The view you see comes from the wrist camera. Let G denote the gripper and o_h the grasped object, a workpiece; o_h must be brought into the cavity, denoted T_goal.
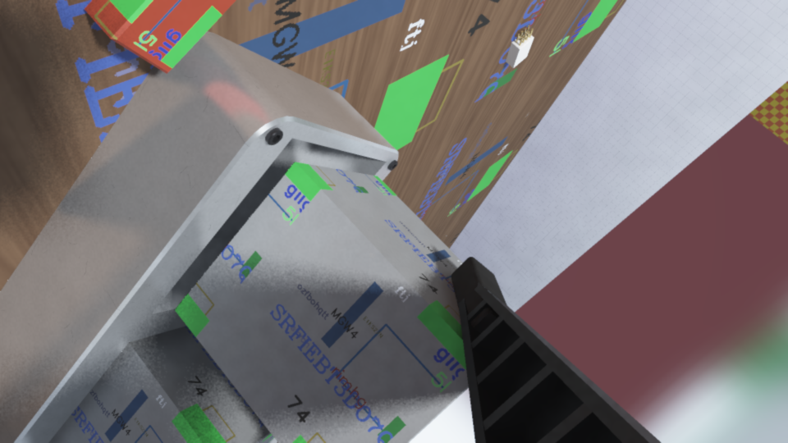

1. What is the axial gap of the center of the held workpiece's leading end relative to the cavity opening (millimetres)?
2 mm
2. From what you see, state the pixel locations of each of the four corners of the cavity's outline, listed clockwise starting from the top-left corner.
[292, 138], [386, 161], [279, 284], [151, 314]
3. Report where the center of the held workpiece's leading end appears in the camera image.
[287, 234]
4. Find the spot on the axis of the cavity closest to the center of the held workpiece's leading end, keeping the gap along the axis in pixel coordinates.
[288, 231]
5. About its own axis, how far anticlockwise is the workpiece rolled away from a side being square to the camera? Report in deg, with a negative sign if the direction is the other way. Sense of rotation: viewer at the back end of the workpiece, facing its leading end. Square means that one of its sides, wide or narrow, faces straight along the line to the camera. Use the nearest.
+25
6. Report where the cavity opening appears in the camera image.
[284, 227]
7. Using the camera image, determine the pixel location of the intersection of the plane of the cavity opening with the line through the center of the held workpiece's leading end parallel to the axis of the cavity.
[283, 230]
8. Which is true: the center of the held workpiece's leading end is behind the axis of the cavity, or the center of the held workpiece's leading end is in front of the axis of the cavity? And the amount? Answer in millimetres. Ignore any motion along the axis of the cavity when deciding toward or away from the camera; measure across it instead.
behind, 1 mm
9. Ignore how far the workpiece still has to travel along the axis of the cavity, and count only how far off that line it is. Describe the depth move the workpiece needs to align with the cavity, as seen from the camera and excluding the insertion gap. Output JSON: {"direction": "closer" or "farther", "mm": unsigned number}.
{"direction": "closer", "mm": 1}
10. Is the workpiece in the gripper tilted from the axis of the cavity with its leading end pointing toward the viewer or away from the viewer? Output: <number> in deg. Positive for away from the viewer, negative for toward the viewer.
0
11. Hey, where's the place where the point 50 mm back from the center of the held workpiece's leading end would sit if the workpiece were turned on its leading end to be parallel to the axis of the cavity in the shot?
[396, 357]
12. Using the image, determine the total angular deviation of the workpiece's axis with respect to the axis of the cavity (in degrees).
0 degrees
